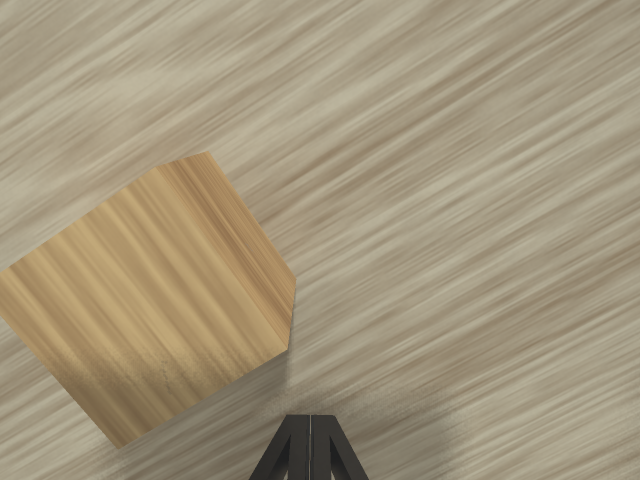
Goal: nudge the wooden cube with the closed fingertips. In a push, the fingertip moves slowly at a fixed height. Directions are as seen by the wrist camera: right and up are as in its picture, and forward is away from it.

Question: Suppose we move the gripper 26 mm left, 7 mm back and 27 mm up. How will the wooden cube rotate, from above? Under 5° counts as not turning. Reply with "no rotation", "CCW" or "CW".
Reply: CW
